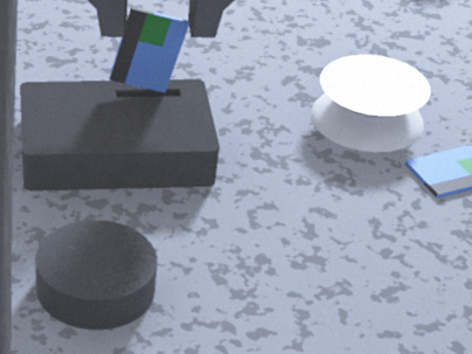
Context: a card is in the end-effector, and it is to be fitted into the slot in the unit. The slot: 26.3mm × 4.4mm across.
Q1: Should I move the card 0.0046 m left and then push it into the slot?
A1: No. That move goes the wrong way. Swing the card's top 14° left and 3° toward the camera, pivoting on its bottom. Twist it 2° counterclockwise, as seen from its top. Shift the card 0.0046 m right. Then push it straight in.

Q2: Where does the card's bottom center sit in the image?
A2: [137, 85]

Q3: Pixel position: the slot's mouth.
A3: [147, 93]

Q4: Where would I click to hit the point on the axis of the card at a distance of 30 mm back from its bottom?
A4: [159, 19]

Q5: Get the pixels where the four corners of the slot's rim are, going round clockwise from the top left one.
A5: [115, 90], [178, 89], [180, 95], [116, 96]

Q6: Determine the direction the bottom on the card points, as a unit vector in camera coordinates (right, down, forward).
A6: [-0.26, 0.67, 0.69]

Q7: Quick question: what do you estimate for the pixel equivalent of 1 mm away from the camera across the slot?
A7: 1.3

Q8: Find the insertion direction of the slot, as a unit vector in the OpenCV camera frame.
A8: [-0.02, 0.67, 0.74]

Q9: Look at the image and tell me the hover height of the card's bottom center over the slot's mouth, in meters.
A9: 0.0030 m

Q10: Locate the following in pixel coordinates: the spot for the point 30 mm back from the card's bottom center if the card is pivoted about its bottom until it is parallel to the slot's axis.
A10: [140, 18]

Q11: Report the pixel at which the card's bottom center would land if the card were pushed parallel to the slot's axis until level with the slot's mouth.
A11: [136, 91]
